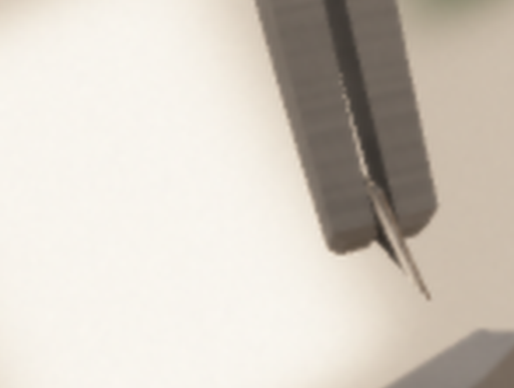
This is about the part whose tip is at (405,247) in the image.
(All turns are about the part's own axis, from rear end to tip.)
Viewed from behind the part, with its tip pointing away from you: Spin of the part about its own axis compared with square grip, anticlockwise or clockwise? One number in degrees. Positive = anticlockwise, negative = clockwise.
-13.4

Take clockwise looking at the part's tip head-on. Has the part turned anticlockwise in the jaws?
yes

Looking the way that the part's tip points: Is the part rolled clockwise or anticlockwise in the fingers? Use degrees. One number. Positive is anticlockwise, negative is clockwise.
-13.4
